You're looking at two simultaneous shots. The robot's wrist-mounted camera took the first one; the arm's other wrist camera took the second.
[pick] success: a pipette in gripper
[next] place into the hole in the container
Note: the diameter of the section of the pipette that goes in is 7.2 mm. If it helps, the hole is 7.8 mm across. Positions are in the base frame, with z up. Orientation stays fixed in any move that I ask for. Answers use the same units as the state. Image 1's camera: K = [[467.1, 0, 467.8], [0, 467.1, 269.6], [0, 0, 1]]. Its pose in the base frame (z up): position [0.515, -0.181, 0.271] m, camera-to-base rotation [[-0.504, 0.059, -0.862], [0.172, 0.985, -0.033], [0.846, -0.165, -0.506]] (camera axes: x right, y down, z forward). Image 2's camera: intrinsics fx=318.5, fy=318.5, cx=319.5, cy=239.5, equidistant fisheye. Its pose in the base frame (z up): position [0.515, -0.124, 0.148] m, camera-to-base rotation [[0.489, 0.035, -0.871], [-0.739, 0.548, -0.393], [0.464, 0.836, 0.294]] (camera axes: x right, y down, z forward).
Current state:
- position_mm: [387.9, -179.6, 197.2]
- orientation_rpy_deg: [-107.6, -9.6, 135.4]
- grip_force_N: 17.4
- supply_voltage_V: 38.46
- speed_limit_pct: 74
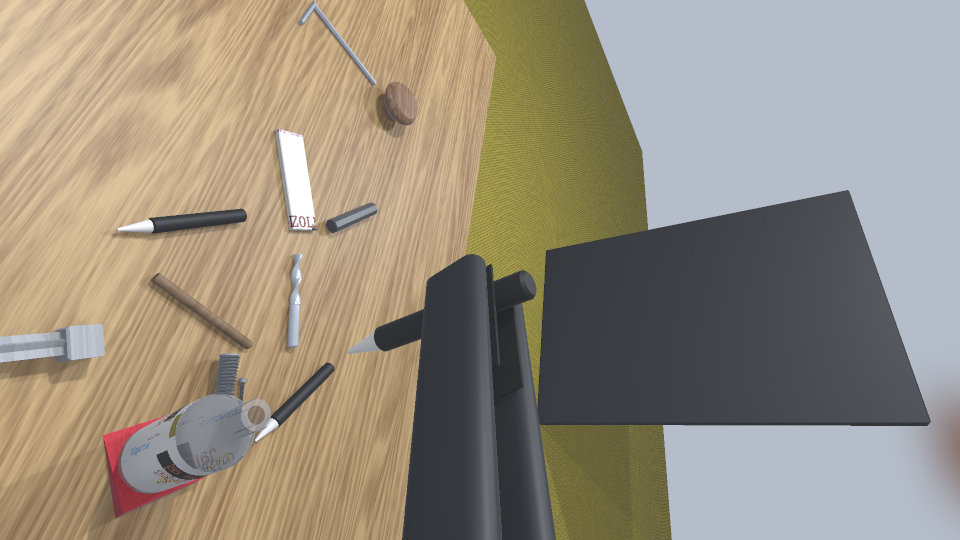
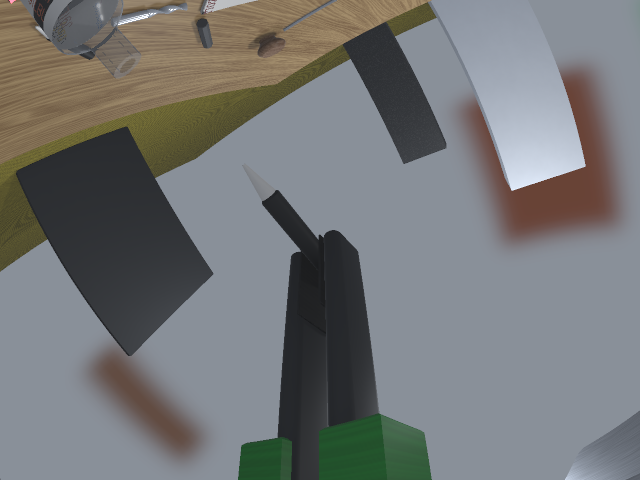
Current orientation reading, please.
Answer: [-107.6, -9.6, 135.4]
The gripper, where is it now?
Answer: [387.9, -179.6, 197.2]
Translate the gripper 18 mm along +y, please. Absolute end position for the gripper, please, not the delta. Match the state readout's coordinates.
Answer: [387.9, -161.6, 197.2]
